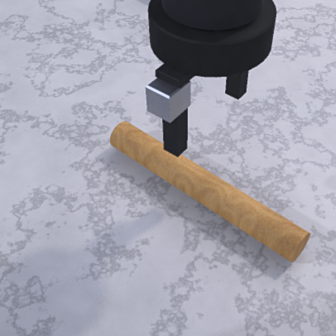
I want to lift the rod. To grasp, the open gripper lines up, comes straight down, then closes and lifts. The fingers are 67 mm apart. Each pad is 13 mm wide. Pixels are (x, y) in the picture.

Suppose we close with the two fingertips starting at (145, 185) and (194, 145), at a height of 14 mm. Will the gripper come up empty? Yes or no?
No
